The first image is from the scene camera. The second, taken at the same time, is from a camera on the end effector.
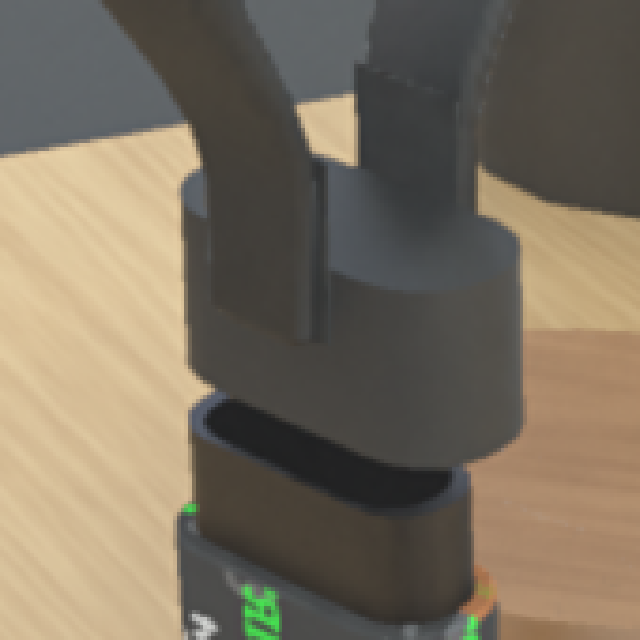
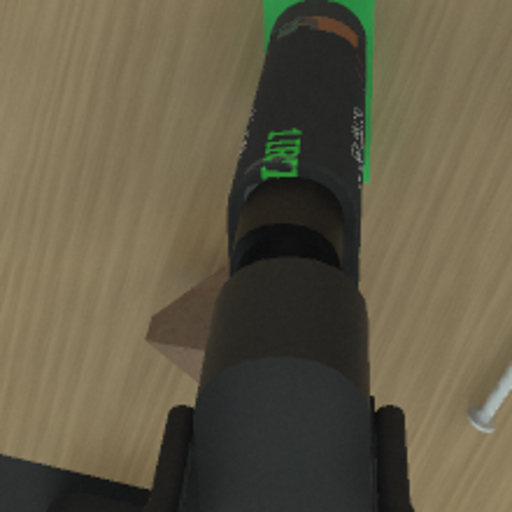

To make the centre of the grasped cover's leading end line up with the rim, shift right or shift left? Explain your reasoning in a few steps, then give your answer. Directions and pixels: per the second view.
Leading end at (292, 384), rim at (286, 333)
Gap along the axis ≈ 8.3 mm
Pushed straight on, it lands at (296, 350)
Its miss has a component of 12.2 px right
Scale that way ≈ 6.54 px/mm
Offset = 12.2 / 6.54 = 1.9 mm
Answer: Left
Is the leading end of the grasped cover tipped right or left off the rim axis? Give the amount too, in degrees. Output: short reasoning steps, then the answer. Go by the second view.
Leading end at (292, 384)
20 mm back along its center line: (285, 480)
If it were straight, that would be at (281, 480)
The difference has a component of 4.1 px right
At about 7.64 px/mm, that's 4.1 / 7.64 = 0.5 mm
Its tail end leans asin(0.5 / 20) = 1° that way, so its leading end points left
Answer: Left, 1 deg
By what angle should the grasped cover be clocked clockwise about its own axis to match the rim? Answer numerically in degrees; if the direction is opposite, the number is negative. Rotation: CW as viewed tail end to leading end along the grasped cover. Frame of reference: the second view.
1
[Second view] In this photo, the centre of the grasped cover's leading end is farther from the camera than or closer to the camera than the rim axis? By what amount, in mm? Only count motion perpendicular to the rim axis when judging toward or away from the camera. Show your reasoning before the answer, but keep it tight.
The second view: leading end at (292, 384), rim at (286, 333)
The first view: leading end at (351, 390), rim at (326, 447)
Let g be the gap along the axis, d the offset away from the second view's camera, and s the offset to the right in the second view
s ≈ 1.9 mm
In the second view it looks 7.3 mm out along the axis: 0.59 g + 0.81 d - 0.01 s = 7.3
In the first view it looks 6.6 mm out along the axis: 0.86 g - 0.39 d + 0.32 s = 6.6
Solving: g = 8.3 mm, d = 3.0 mm
Answer: Farther, 3.0 mm
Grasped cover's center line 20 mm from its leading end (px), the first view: (347, 238)
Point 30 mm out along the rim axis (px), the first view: (314, 224)
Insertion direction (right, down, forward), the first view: [0.12, 0.93, 0.34]
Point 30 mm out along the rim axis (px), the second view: (268, 470)
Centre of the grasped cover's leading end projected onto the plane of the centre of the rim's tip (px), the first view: (355, 451)
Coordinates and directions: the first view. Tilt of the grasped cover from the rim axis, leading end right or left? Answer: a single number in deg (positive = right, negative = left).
-1
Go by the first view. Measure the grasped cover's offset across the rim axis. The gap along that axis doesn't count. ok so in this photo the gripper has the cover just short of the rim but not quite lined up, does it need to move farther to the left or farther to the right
farther to the left
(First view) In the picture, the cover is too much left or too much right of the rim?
Too much right
